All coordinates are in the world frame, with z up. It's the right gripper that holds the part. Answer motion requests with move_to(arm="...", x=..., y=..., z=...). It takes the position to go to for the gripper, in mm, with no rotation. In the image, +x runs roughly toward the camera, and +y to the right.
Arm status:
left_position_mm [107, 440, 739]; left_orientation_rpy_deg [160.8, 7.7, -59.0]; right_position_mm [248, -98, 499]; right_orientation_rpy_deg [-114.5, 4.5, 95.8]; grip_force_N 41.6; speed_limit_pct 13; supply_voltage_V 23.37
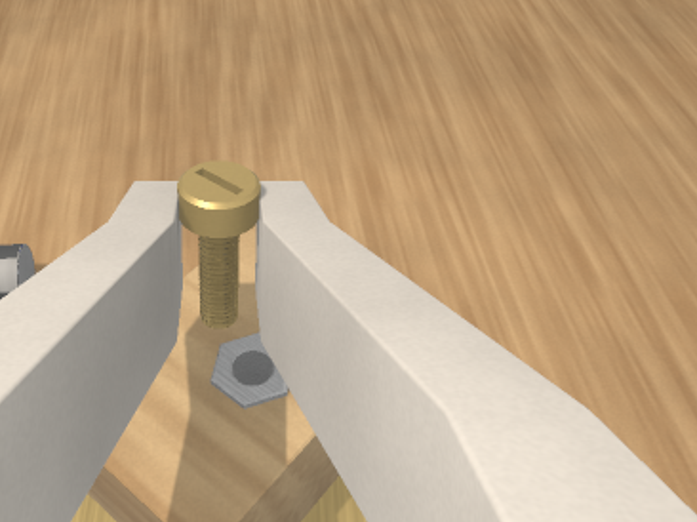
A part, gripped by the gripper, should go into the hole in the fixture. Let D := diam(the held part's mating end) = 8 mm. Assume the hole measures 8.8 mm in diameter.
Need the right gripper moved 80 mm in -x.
move_to(arm="right", x=168, y=-98, z=499)

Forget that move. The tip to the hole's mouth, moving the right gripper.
move_to(arm="right", x=252, y=-91, z=487)
